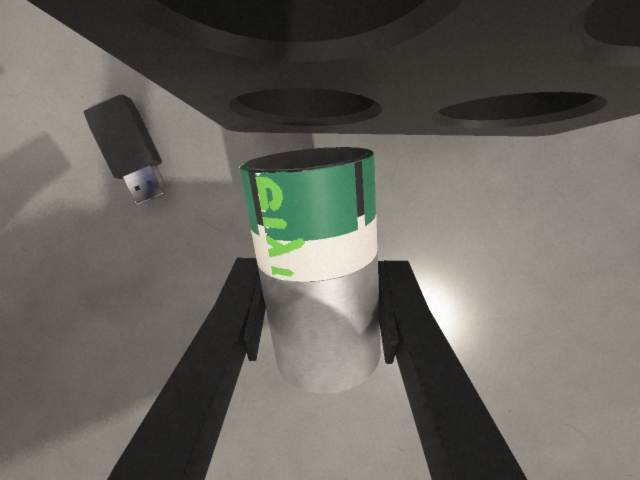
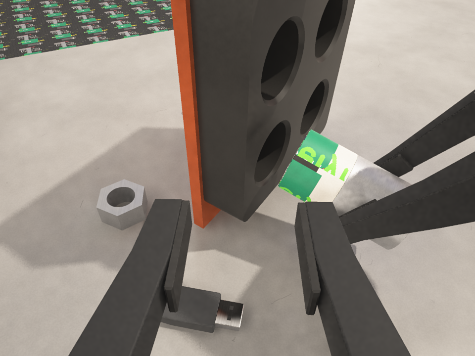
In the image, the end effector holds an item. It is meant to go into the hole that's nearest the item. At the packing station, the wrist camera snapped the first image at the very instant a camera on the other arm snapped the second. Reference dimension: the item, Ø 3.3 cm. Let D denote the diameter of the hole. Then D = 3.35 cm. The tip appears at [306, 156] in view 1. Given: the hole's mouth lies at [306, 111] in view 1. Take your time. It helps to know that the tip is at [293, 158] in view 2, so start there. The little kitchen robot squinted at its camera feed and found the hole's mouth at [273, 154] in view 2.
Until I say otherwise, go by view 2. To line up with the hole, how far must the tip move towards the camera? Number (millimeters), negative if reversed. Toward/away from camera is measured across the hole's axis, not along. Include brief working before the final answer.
View 2: tip at [293, 158], hole at [273, 154]
View 1: tip at [306, 156], hole at [306, 111]
Let g be the gap along the axis, d the offset away from view 2's camera, and s the offset downward in view 2
s ≈ -2.3 mm
In view 2 it looks 10.1 mm out along the axis: 0.94 g + 0.33 d = 10.1
In view 1 it looks 0.1 mm across the axis (right is positive): 0.77 d - 0.64 s = 0.1
Solving: g = 11.4 mm, d = -1.8 mm
=> -1.8
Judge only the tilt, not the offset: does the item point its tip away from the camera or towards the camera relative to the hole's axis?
towards
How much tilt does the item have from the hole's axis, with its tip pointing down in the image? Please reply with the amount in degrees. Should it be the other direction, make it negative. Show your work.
Tip at [293, 158]
30 mm back along its center line: [347, 188]
If it were straight, that would be at [350, 182]
The difference has a component of 6.6 px down in the image
At about 2.08 px/mm, that's 6.6 / 2.08 = 3.2 mm
Its tail end leans asin(3.2 / 30) = 6° that way, so its tip points up in the image
=> -6
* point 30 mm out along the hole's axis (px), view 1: [305, 230]
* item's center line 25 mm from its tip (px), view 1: [316, 249]
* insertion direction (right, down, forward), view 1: [0.02, -0.99, -0.15]
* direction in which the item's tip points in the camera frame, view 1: [-0.10, -0.92, -0.38]
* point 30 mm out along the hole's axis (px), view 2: [326, 177]
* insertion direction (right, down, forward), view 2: [-0.83, -0.40, 0.38]
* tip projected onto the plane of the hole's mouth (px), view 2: [274, 149]
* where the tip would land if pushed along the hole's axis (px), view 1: [306, 108]
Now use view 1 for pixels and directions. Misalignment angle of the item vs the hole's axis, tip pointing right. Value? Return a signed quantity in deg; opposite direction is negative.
-7
